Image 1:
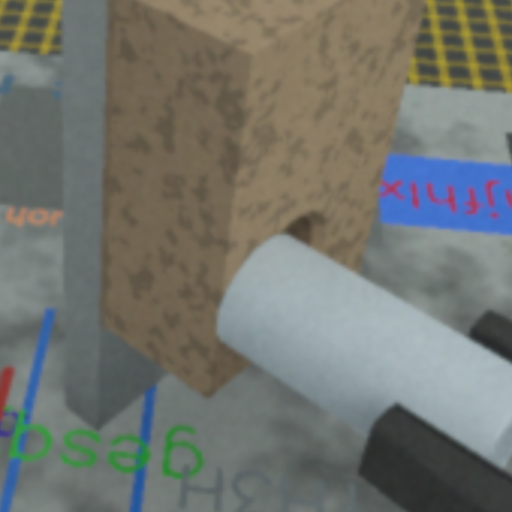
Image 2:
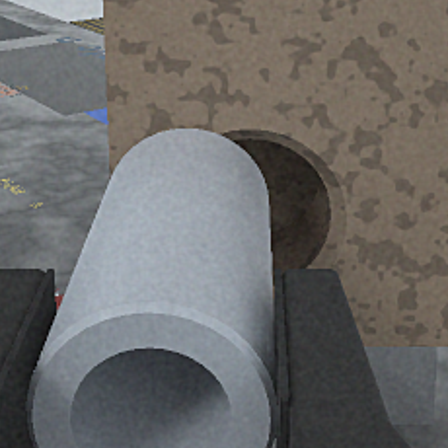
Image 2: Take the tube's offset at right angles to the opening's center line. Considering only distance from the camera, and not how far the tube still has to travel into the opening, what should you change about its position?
Move it farther from the camera

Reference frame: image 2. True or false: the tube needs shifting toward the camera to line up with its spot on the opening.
False

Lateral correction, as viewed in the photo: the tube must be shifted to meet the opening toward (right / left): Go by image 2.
Right

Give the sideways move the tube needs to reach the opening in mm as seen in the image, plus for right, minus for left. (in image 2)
+9 mm

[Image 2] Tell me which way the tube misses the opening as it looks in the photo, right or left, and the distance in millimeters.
Left, 9 millimeters
